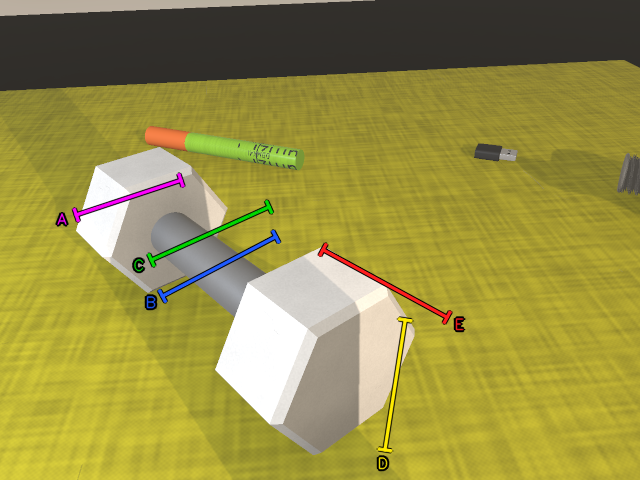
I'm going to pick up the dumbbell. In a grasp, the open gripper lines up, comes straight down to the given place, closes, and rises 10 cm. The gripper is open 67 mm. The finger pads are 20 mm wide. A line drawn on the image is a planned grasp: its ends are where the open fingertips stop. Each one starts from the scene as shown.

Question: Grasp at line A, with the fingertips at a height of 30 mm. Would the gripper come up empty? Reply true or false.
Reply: true

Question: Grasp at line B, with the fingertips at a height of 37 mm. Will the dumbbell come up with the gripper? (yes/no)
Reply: no

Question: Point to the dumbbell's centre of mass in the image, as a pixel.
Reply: (222, 273)
